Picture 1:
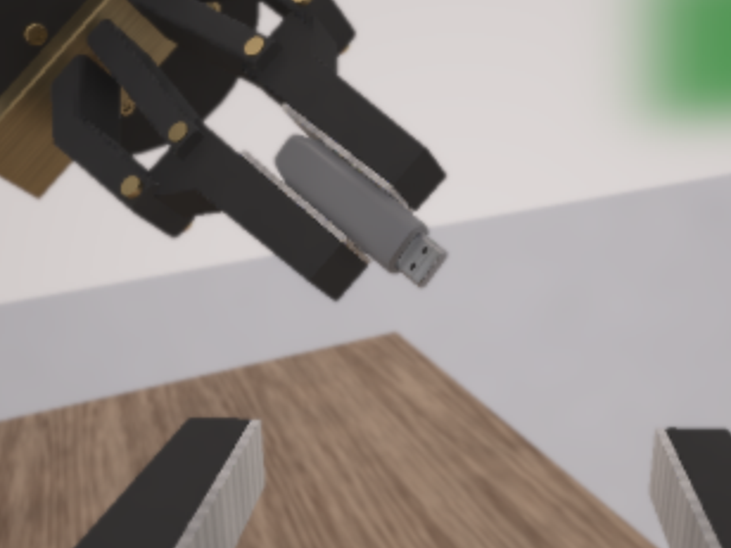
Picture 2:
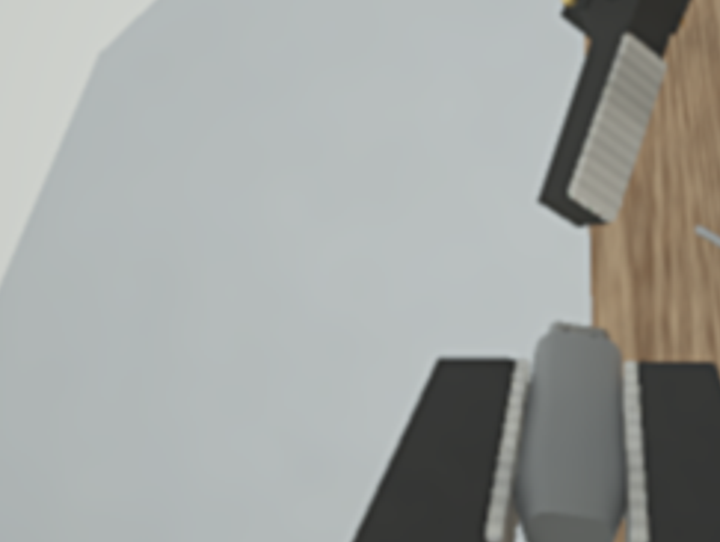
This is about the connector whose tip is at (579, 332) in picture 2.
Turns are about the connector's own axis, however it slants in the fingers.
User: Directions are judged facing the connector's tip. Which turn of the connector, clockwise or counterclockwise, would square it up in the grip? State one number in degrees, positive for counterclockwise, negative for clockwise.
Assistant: -8
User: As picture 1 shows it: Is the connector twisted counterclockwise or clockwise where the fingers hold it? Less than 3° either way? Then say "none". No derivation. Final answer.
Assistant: counterclockwise
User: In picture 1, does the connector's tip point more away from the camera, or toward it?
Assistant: toward
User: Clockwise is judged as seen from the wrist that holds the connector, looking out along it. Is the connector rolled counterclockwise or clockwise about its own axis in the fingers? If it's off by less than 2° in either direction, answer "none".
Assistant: clockwise
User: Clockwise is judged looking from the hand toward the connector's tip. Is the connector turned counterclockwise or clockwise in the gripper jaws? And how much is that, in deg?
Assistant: clockwise, 8°
